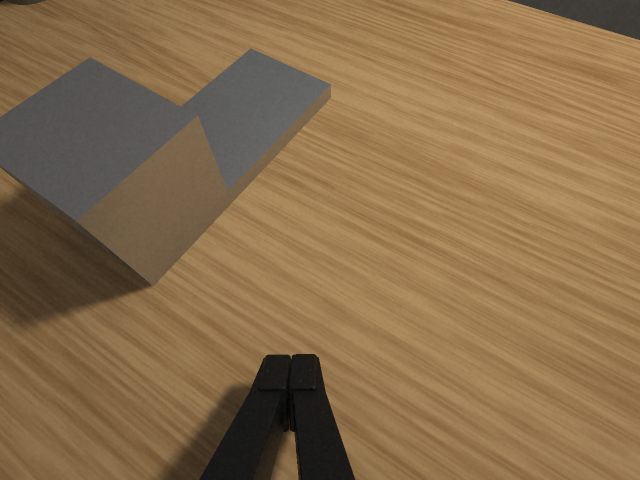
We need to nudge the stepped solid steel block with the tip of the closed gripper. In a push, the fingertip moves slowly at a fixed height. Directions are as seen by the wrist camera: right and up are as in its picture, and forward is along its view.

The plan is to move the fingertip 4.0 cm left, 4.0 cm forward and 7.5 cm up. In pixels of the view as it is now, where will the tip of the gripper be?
[210, 174]

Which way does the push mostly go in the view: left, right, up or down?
up

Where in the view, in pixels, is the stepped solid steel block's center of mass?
[155, 160]

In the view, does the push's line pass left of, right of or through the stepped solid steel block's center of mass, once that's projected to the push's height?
Right of it

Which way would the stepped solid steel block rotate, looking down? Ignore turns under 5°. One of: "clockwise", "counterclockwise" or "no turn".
counterclockwise

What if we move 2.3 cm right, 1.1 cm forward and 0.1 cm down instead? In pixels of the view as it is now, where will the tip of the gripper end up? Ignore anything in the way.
[356, 365]
